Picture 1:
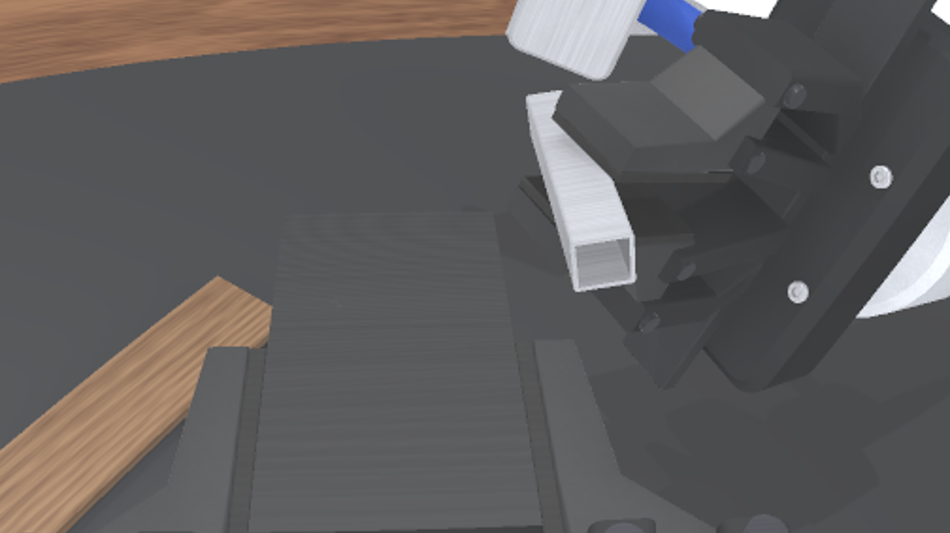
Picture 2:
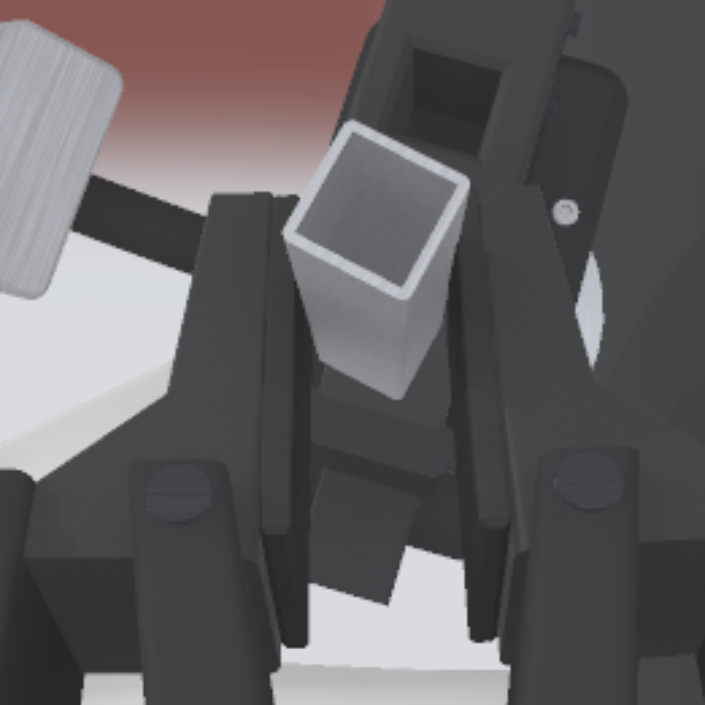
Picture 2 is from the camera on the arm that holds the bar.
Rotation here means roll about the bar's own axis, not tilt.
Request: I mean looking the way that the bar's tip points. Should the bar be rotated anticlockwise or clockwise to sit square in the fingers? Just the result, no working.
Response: Anticlockwise
